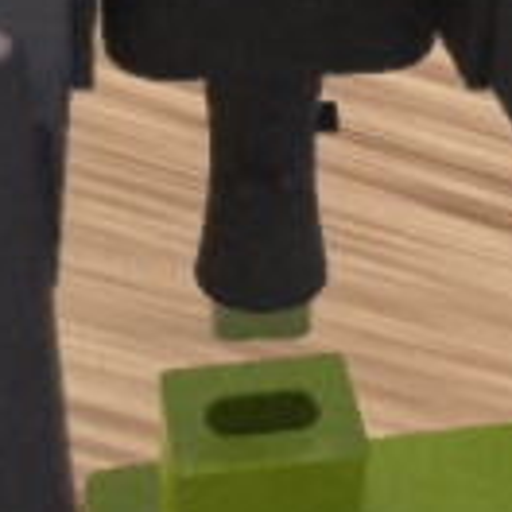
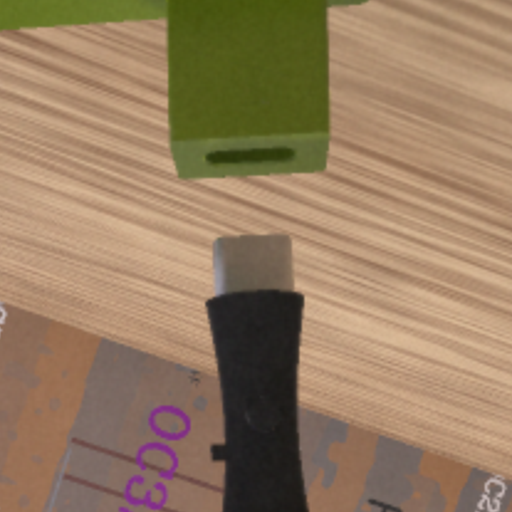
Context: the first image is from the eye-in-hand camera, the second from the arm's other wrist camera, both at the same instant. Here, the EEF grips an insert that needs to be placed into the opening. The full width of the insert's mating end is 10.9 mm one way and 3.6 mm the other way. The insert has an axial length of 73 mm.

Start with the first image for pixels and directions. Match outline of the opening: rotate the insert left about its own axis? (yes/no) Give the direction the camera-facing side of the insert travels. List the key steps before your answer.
Across its leading end, its midline runs from (211, 328) to (309, 324)
Matched to the opening, that would run from (212, 332) to (308, 320)
So it's rolled about 6° left
Answer: No
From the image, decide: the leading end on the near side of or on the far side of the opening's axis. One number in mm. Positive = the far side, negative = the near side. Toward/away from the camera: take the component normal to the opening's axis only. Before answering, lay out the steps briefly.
The first image: leading end at (260, 326), opening at (262, 411)
The second image: leading end at (251, 239), opening at (250, 157)
Let g be the gap along the axis, d the offset away from the first image's camera, and s the offset to the right in the first image
s ≈ -0.6 mm
In the first image it looks 8.3 mm out along the axis: 0.61 g + 0.8 d = 8.3
In the second image it looks 10.4 mm out along the axis: 0.93 g + 0.36 d - 0.08 s = 10.4
Solving: g = 10.1 mm, d = 2.7 mm
Answer: 2.7
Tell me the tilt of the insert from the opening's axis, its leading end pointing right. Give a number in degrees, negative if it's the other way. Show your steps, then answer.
Leading end at (260, 326)
30 mm back along its center line: (262, 110)
If it were straight, that would be at (271, 108)
The difference has a component of 8.5 px left
At about 10.8 px/mm, that's 8.5 / 10.8 = 0.8 mm
Its tail end leans asin(0.8 / 30) = 2° that way, so its leading end points right
Answer: 2
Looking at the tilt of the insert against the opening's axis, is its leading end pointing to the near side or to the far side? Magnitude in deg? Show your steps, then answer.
If it were straight, the insert would be seen about 40° from end-on
It's seen about 39° from end-on
Its tail end leans 40 - 39 = 1° to the near side, so its leading end points to the far side
Answer: Far side, 1°
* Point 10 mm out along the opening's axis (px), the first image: (265, 348)
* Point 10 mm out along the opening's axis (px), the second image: (251, 232)
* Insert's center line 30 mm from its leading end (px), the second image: (262, 458)
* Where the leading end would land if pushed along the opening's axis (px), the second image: (250, 165)
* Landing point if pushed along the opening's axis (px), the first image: (257, 389)
